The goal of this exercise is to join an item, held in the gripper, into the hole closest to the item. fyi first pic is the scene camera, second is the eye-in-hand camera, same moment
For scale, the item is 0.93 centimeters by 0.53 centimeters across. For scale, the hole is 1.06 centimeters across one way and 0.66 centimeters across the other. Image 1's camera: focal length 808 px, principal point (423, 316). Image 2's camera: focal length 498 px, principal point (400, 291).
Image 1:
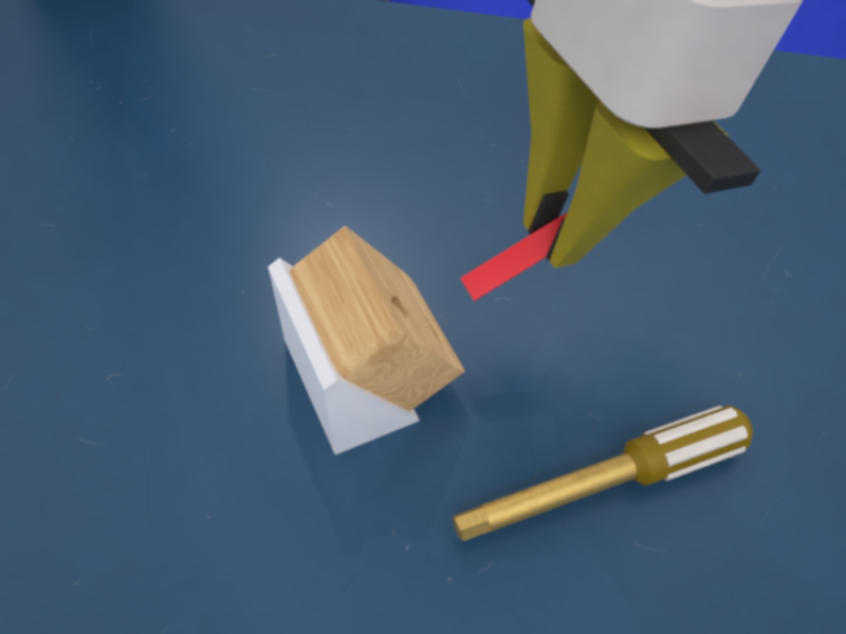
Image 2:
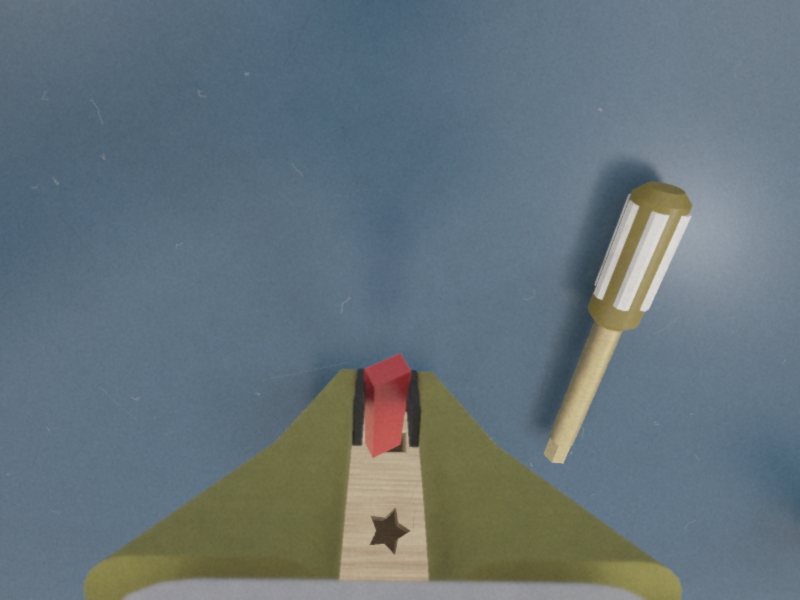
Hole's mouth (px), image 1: (434, 330)
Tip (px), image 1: (467, 289)
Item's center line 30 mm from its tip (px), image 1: (539, 245)
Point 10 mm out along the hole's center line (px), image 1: (456, 314)
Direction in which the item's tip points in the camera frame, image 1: [-0.85, 0.52, 0.06]
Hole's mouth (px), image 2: (390, 441)
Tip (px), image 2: (382, 443)
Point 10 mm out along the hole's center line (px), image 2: (391, 435)
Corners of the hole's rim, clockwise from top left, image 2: (374, 431), (405, 432), (405, 452), (374, 451)
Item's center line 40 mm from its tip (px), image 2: (387, 382)
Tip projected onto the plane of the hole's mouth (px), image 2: (381, 454)
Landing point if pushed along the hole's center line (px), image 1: (425, 320)
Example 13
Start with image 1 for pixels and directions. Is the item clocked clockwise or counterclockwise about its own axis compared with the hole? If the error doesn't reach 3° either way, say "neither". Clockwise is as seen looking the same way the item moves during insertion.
Counterclockwise
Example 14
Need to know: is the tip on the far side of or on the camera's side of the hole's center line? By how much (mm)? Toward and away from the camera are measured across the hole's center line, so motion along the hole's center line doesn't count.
Camera's side, 2 mm
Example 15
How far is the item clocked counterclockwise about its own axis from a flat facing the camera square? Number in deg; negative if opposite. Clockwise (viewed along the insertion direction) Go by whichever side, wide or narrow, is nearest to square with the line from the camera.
-3.8
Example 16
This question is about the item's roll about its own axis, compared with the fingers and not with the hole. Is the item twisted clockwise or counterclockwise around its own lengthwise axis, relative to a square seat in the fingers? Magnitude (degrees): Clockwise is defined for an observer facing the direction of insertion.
Counterclockwise, 27.8°
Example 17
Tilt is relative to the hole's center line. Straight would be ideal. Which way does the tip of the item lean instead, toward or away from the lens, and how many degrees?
Toward the lens, 8.2°
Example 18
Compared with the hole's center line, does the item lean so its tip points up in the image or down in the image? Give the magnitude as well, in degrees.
Up, 5.1°
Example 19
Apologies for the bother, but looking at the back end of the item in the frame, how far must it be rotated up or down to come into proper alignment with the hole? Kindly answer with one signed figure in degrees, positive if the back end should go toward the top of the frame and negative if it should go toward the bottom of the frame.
+5.1°
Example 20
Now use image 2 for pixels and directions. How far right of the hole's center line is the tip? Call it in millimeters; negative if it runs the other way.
-3
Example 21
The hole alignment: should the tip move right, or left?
Right
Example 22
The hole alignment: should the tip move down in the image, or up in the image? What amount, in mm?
Up, 4 mm
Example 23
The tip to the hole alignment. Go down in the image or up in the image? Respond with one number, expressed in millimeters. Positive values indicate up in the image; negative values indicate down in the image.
4
